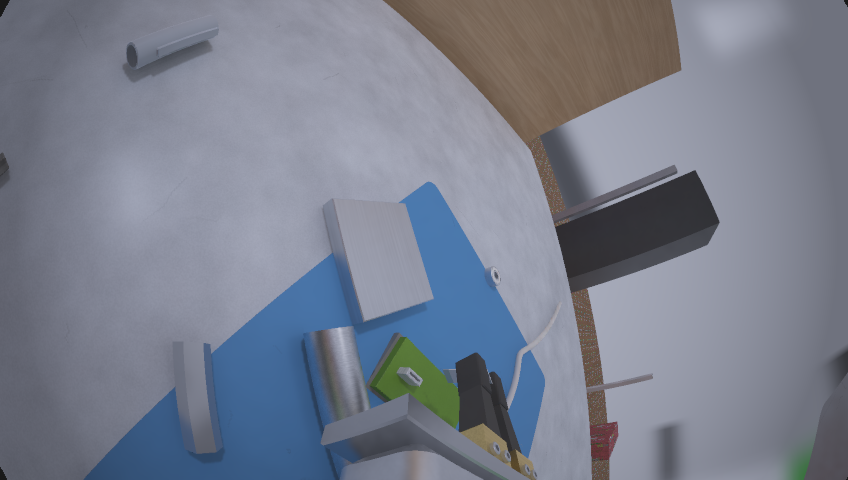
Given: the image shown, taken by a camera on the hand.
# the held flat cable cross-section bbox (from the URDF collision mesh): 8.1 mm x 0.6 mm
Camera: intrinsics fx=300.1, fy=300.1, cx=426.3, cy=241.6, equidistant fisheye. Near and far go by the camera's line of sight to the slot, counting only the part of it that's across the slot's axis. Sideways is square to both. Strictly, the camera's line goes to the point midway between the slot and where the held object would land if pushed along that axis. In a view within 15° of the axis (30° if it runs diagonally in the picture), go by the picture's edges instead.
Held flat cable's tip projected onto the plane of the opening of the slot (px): [426, 374]
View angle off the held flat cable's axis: 47°
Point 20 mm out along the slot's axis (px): [444, 379]
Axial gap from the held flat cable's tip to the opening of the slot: 13.7 mm
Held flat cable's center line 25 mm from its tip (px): [486, 376]
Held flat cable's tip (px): [445, 375]
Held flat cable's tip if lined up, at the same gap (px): [434, 379]
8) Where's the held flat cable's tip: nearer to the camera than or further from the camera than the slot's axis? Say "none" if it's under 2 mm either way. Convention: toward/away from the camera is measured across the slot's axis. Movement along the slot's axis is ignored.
Further
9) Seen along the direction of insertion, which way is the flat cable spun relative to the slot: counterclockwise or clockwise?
It's spun clockwise.
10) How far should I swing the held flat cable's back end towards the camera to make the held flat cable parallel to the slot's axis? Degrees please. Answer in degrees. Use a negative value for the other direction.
-1
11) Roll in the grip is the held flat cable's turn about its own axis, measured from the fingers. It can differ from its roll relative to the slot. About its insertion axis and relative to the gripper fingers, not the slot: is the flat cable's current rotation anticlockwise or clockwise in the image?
clockwise
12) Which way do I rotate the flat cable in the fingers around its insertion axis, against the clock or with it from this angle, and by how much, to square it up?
Against the clock, 24°
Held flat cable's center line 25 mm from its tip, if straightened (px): [487, 377]
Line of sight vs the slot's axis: 43°
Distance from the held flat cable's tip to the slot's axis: 7.9 mm
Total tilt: 1°
